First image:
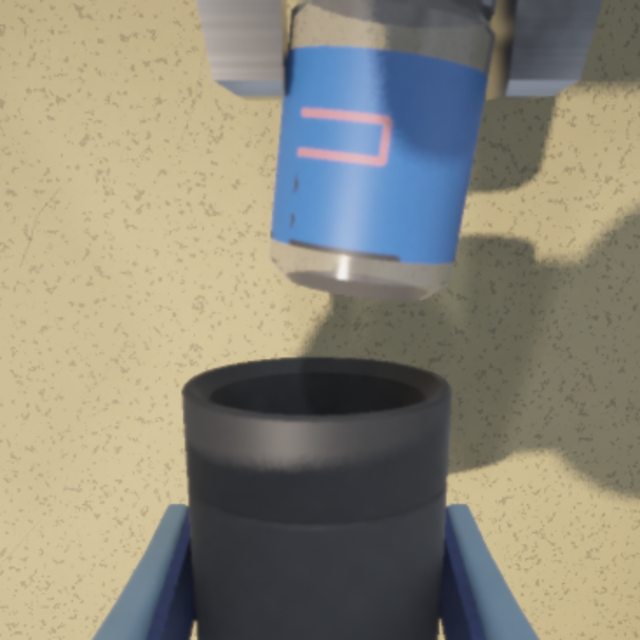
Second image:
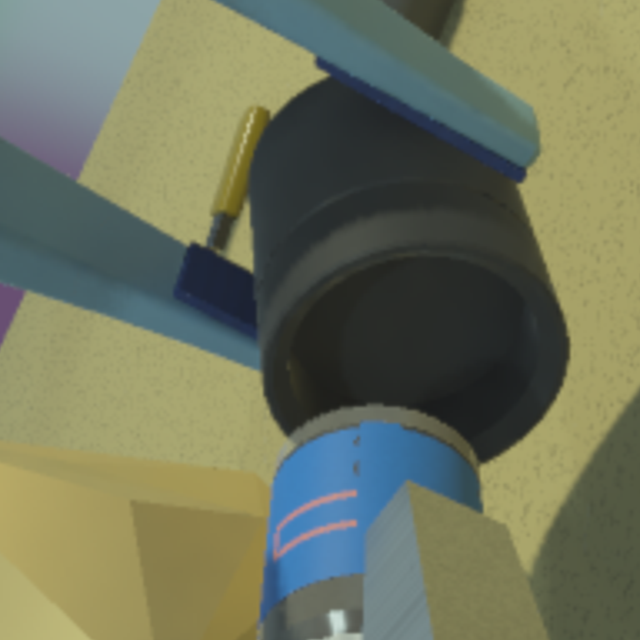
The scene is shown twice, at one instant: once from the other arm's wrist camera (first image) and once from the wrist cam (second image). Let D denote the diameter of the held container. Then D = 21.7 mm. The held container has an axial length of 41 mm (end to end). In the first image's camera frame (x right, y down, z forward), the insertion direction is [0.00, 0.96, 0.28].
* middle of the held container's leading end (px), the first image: (357, 284)
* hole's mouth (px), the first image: (317, 381)
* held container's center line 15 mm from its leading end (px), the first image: (375, 151)
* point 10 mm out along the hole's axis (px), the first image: (316, 304)
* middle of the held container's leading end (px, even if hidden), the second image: (377, 466)
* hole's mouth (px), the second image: (417, 370)
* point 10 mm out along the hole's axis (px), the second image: (429, 429)
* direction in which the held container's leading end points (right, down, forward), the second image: [0.03, -0.65, 0.76]
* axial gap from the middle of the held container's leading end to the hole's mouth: 12.9 mm
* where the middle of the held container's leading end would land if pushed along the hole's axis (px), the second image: (365, 389)
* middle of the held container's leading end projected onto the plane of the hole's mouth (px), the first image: (355, 388)
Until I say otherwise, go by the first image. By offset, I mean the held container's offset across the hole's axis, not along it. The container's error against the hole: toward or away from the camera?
Toward
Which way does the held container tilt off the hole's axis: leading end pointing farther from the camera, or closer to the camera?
farther
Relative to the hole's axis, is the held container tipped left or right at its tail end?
right
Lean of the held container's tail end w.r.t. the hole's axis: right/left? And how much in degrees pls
7.0 degrees right
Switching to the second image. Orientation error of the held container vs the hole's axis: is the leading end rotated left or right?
right
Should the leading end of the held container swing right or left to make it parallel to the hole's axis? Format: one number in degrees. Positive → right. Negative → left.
-7.6
